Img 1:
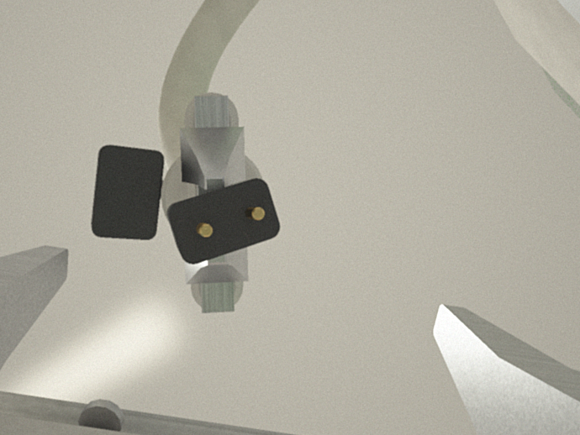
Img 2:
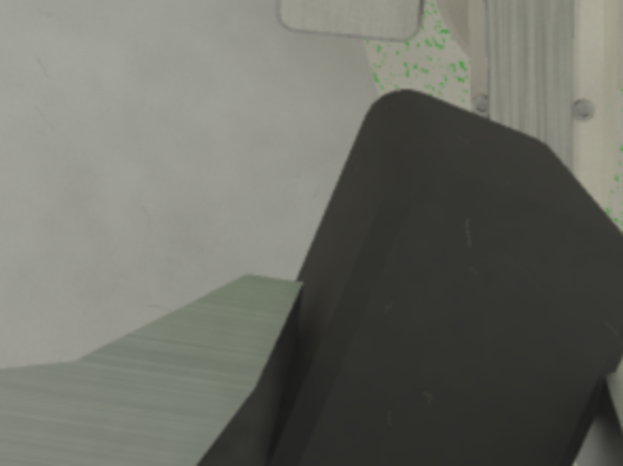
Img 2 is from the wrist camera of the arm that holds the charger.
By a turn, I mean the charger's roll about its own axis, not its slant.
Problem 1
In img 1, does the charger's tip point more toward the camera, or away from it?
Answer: toward
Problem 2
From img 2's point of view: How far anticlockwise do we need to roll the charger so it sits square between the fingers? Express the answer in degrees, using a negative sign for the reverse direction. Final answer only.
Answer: 15
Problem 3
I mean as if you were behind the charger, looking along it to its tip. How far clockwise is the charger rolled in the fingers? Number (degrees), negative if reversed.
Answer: 15
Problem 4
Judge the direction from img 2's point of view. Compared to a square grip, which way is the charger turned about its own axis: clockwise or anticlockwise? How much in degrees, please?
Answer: 15 deg clockwise
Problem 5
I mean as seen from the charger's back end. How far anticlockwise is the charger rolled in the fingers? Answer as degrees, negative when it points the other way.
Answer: -15
